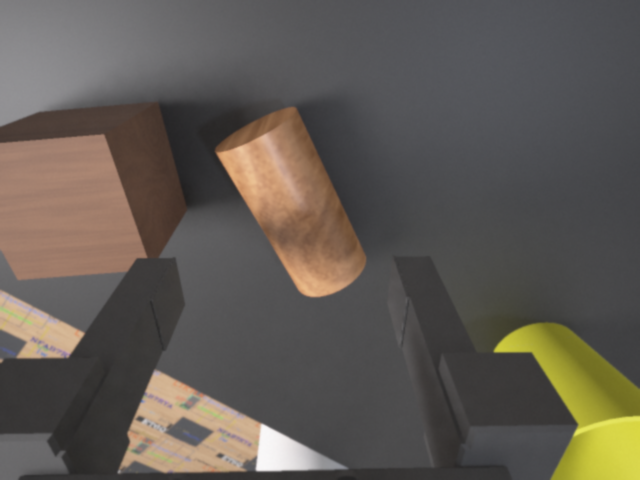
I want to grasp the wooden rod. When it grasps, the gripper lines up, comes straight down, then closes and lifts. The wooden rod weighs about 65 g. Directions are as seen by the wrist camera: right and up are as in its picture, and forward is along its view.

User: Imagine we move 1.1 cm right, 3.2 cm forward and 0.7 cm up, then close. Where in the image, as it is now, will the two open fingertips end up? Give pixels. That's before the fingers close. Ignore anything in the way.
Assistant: (228, 259) and (401, 258)

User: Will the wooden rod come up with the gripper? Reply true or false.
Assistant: false

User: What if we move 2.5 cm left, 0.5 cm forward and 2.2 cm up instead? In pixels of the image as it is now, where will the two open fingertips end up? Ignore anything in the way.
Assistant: (122, 227) and (326, 226)

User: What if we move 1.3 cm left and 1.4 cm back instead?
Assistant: (132, 285) and (361, 283)

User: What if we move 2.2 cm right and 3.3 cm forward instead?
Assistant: (250, 274) and (423, 273)

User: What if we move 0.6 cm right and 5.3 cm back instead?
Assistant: (132, 302) and (446, 299)

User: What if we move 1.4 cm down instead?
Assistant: (180, 317) and (389, 315)

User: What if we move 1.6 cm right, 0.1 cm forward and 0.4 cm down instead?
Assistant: (222, 290) and (429, 288)

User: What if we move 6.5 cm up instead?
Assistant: (180, 116) and (389, 117)
